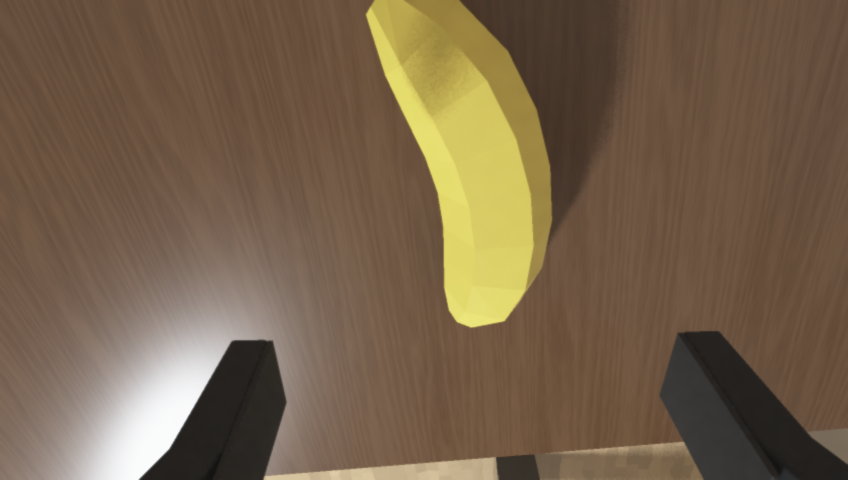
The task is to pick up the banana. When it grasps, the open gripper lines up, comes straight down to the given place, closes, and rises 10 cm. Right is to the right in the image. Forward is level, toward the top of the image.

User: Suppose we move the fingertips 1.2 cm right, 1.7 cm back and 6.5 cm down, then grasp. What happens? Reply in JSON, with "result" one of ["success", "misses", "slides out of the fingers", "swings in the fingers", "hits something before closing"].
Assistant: {"result": "success"}

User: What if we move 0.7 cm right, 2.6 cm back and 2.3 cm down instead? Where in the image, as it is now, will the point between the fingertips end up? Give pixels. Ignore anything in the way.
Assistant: [484, 377]

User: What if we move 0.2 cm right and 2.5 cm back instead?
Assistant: [476, 437]

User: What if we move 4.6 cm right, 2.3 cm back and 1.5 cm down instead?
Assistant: [623, 389]

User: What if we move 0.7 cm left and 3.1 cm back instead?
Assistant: [443, 452]

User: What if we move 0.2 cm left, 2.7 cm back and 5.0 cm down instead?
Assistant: [452, 323]

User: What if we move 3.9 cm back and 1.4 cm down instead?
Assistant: [463, 428]

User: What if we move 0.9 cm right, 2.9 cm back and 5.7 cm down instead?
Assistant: [479, 315]

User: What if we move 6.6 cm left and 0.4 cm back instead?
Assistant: [206, 380]
